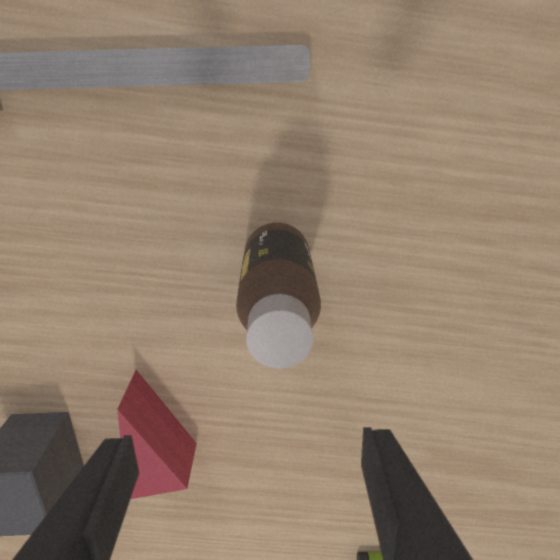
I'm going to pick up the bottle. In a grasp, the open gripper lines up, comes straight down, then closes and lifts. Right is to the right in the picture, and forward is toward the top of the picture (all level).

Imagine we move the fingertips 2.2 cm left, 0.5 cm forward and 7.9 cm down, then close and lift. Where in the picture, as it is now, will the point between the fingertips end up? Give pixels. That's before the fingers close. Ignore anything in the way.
(207, 312)

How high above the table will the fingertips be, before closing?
8.5 cm

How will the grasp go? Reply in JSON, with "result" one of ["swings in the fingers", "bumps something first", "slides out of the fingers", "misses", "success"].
{"result": "bumps something first"}
